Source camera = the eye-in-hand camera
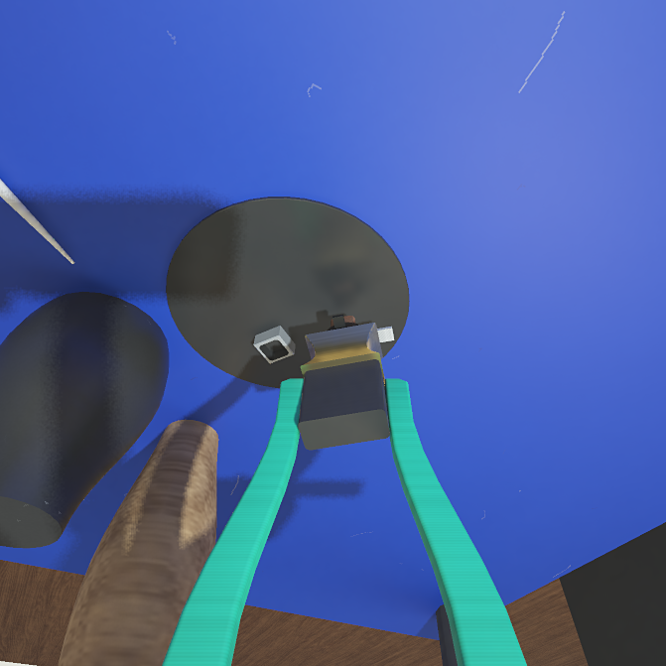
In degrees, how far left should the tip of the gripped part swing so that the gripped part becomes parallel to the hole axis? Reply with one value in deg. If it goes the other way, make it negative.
1
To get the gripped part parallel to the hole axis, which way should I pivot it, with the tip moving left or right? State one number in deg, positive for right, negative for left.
-1
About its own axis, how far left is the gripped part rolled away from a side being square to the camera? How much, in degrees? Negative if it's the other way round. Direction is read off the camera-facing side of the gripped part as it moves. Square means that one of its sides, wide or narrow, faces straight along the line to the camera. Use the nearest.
12
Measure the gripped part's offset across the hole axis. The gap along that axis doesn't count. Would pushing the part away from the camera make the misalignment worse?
No
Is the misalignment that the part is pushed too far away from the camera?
No
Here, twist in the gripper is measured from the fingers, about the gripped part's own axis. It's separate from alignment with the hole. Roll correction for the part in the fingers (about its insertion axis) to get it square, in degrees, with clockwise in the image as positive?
12°
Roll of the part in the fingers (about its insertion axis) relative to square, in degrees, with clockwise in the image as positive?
-12°
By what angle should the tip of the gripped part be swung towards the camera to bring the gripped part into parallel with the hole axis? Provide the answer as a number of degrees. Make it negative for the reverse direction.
11
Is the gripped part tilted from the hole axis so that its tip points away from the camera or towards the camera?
Away
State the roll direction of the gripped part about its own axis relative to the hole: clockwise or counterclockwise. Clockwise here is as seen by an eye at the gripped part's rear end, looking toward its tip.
Clockwise
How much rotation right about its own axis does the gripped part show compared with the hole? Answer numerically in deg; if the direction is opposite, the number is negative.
15
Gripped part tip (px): [344, 326]
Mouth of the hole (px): [274, 350]
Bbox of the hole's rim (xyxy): [257, 338, 290, 361]
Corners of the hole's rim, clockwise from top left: [257, 346], [277, 338], [290, 354], [270, 361]
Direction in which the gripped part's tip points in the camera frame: [0.00, -0.48, 0.88]
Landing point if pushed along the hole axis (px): [344, 322]
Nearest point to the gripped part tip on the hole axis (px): [273, 354]
